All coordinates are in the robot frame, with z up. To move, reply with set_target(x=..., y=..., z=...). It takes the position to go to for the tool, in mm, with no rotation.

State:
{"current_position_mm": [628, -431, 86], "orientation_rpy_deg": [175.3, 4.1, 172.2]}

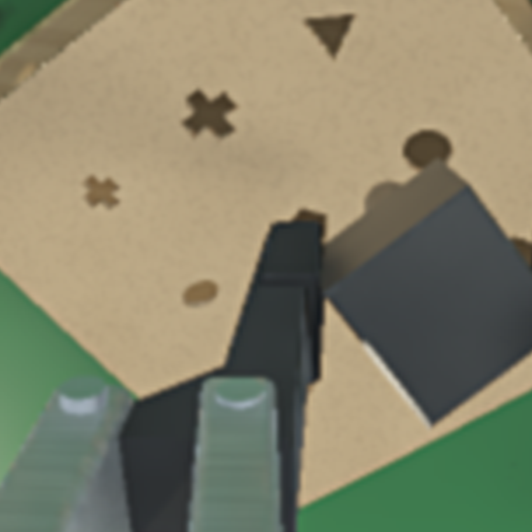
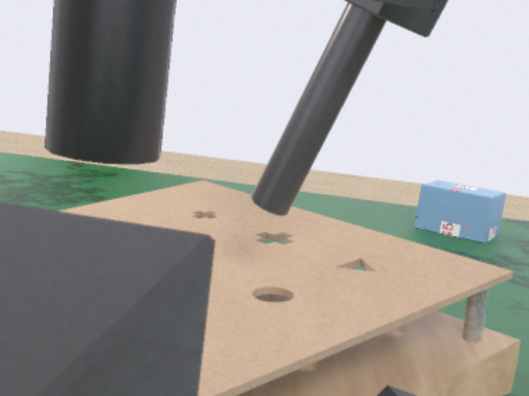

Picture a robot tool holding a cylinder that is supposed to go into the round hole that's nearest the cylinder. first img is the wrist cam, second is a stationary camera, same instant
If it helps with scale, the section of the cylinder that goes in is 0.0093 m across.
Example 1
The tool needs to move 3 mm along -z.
set_target(x=628, y=-431, z=83)
